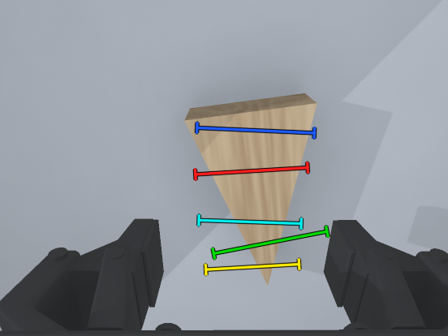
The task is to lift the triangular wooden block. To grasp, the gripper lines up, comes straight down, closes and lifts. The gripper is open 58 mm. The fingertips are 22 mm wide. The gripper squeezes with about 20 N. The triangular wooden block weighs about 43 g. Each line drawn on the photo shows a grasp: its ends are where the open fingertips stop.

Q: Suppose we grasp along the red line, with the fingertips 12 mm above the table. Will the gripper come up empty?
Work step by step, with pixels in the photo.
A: Open fingertips: (195, 174) and (307, 167)
Way in: clear.
The fingers overlap it by 13 mm from their tips.
Width at the pads: 44 mm
Once gripped, the pads press on it about 15° from head-on.
Weight: about 43 g
Center of mass: (255, 171), 0 mm horizontally from the middle of where it's gripped
The pads can hold that.
Answer: No
